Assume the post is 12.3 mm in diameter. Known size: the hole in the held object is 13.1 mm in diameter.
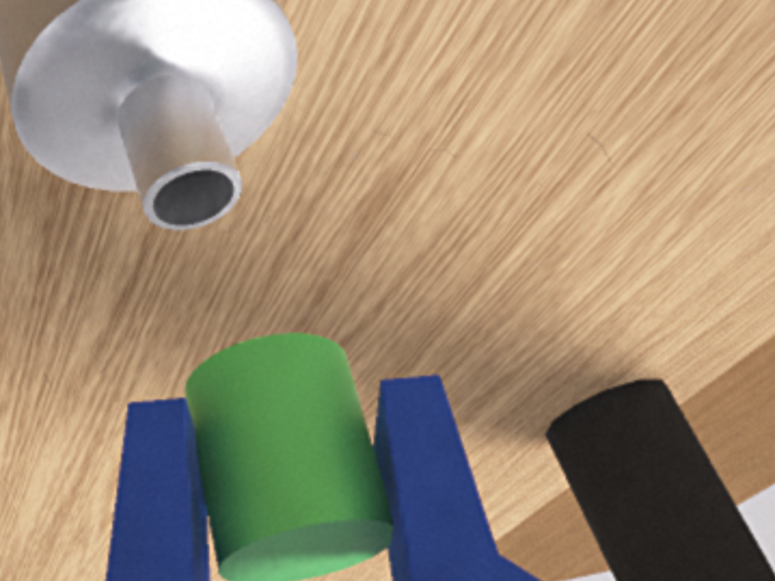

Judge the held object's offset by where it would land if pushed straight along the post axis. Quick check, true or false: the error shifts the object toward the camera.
True
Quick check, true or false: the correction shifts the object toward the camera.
False
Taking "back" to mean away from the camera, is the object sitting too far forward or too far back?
too far forward
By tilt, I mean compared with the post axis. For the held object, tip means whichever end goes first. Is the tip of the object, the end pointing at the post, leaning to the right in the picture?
Yes
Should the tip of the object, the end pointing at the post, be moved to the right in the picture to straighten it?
No
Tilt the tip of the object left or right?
Left
